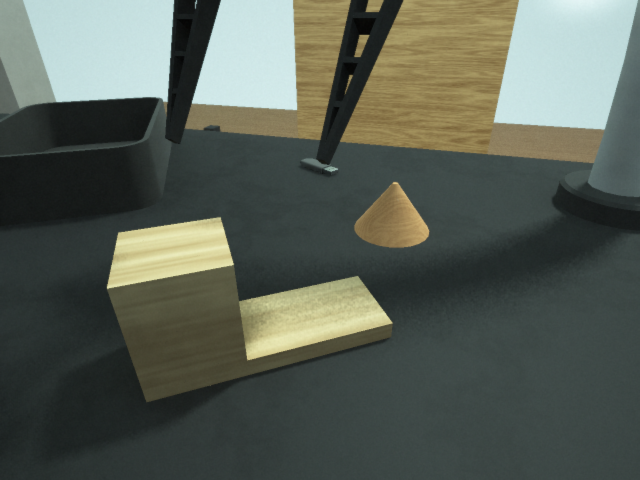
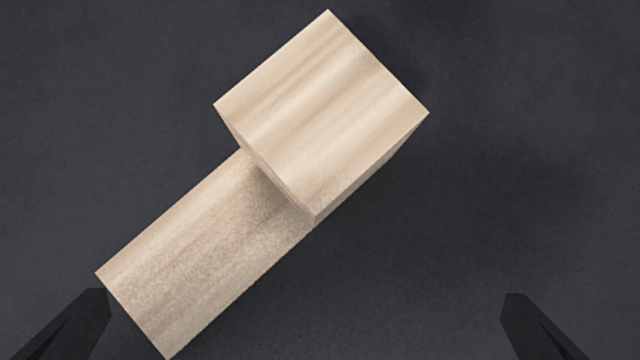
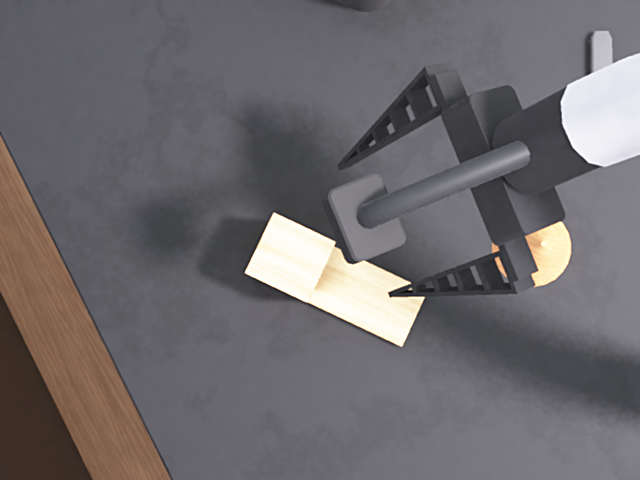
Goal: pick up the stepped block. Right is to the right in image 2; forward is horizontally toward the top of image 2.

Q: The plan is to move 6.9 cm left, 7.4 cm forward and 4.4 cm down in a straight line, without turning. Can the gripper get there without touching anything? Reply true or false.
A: false
